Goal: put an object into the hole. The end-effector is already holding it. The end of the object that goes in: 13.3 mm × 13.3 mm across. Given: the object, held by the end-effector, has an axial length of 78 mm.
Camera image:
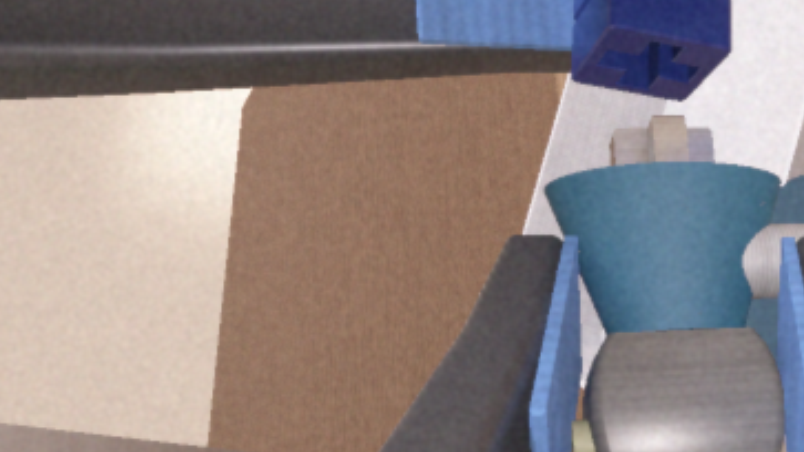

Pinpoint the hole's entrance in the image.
(649, 67)

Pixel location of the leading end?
(660, 133)

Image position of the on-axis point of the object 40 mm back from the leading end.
(684, 435)

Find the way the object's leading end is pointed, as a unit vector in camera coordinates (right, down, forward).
[-0.09, -0.92, 0.38]

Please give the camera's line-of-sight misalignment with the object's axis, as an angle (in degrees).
68°

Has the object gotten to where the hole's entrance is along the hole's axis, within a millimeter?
no

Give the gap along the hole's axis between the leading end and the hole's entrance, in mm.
10.8 mm

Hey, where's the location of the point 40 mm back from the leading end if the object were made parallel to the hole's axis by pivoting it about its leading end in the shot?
(657, 434)

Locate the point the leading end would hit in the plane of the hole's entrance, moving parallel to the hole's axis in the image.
(660, 62)

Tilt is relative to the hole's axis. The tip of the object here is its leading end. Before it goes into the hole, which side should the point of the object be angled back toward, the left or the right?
It should be angled back toward the right.

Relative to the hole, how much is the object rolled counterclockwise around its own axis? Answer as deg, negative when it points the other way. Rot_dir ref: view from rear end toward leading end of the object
+12

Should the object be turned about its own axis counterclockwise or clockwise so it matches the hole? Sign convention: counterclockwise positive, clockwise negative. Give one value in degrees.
-12

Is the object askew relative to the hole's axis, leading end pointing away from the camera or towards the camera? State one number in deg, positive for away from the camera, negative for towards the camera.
-2

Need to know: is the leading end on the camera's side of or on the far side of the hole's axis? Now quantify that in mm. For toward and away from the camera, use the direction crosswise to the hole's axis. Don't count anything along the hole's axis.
camera's side, 1.3 mm

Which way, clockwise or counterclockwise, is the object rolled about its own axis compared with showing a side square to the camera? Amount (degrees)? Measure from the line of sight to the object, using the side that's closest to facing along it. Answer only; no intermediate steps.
clockwise, 11°

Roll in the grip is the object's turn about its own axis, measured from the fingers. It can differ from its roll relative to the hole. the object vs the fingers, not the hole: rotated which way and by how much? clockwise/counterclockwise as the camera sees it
clockwise, 10°
